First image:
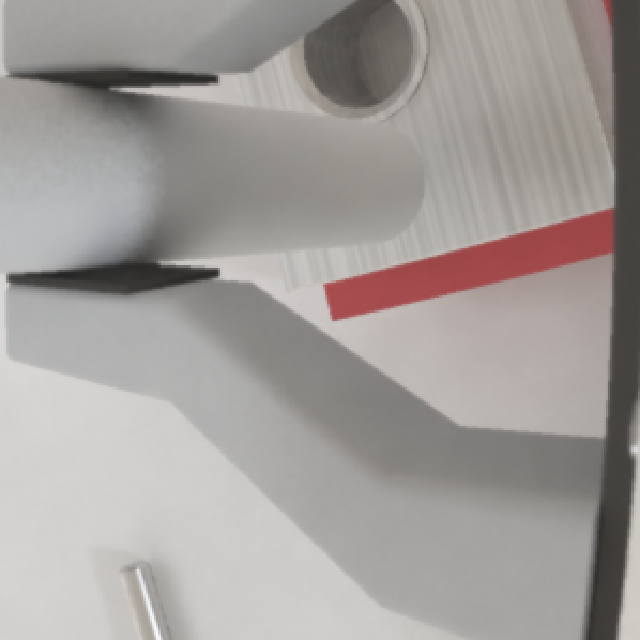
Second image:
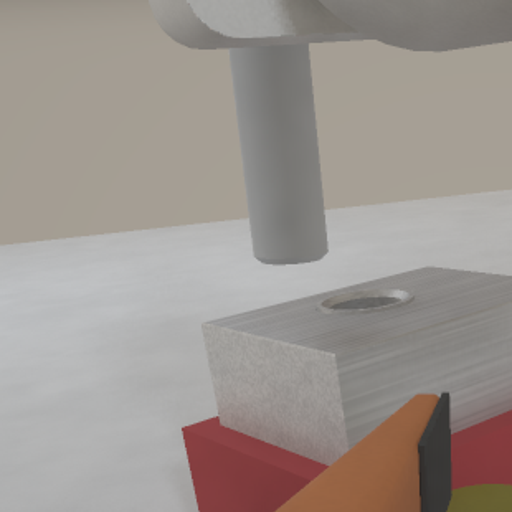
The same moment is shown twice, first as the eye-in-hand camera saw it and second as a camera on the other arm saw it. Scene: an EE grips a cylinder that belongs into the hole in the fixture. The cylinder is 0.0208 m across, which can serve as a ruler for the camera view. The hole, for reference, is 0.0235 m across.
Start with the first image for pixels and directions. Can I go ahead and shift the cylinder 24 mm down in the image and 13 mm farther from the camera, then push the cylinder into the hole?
Not yet. That move goes the wrong way. Tilt the cylinder's rear end 2.7° down in the image, pivoting on its leading end. Move the cylinder 24 mm up in the image and 13 mm farther from the camera. Then slide it straight in.
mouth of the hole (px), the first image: (352, 46)
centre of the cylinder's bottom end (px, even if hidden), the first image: (373, 183)
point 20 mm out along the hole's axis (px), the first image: (303, 40)
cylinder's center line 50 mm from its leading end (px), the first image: (219, 180)
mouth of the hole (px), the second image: (365, 299)
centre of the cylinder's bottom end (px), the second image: (292, 259)
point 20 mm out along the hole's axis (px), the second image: (357, 234)
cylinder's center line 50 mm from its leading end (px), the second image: (271, 71)
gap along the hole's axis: 18 mm
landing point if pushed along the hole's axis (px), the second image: (301, 320)
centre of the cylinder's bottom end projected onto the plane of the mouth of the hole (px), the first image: (413, 178)

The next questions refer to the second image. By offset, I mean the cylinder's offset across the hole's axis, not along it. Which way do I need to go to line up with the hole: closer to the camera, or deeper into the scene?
Deeper into the scene.

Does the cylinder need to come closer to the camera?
No.

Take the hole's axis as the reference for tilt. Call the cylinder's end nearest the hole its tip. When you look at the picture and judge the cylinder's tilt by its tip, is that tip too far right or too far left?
The tip is too far left.

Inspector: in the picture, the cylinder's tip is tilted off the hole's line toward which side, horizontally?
Left
